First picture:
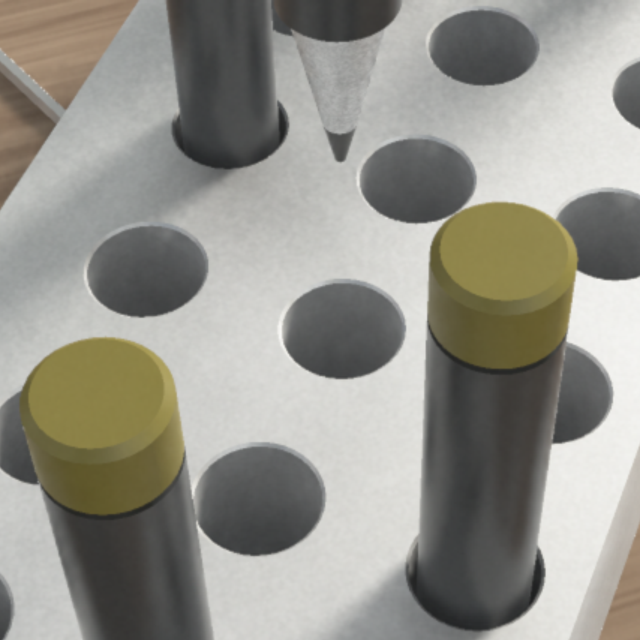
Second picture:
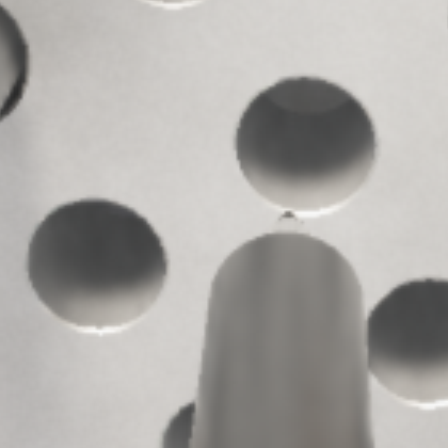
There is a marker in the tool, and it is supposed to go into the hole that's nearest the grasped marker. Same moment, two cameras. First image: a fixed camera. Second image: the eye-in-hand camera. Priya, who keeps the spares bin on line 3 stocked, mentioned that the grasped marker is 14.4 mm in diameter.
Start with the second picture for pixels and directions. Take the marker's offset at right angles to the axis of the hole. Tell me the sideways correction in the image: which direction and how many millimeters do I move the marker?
Right, 1.5 mm
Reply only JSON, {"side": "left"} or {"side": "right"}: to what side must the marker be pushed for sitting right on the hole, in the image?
{"side": "right"}
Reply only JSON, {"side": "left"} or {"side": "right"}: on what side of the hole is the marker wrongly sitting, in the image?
{"side": "left"}
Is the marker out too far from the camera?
No
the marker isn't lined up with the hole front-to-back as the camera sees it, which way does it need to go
back, away from the camera
